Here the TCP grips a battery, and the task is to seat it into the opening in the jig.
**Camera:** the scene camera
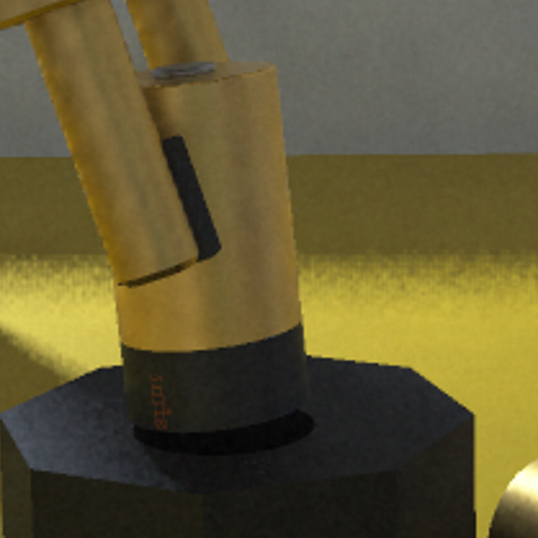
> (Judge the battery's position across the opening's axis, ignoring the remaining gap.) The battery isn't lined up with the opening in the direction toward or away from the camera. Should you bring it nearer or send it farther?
Farther
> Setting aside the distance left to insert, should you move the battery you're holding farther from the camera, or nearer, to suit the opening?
Farther
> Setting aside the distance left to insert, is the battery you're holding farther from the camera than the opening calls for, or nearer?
Nearer
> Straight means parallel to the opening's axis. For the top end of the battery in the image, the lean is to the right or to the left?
left
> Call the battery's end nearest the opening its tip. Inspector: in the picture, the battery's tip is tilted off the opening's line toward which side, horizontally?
Right
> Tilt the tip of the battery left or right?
Left
